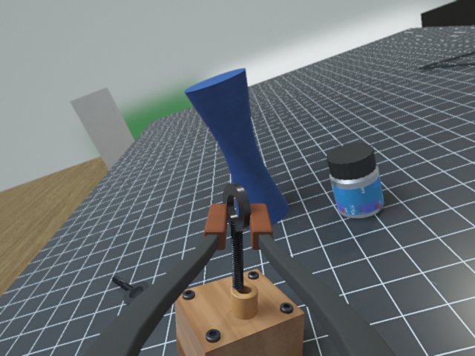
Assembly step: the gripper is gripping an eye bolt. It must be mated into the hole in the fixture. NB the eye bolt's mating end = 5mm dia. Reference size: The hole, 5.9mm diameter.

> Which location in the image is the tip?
(238, 287)

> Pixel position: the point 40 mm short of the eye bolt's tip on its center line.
(235, 197)

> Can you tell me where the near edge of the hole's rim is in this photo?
(244, 293)

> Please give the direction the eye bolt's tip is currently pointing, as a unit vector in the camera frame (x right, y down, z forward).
[0.02, 0.96, 0.27]

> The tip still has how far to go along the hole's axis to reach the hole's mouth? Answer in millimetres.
1.1 mm

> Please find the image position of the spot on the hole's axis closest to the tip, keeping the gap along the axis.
(244, 287)

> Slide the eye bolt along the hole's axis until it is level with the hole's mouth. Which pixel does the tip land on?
(238, 289)

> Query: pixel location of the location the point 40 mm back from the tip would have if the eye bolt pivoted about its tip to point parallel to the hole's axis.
(237, 197)

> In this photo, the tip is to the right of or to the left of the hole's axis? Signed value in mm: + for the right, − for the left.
-2.6

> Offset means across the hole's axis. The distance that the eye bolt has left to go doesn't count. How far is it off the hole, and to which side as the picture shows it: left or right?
2.6 mm to the left
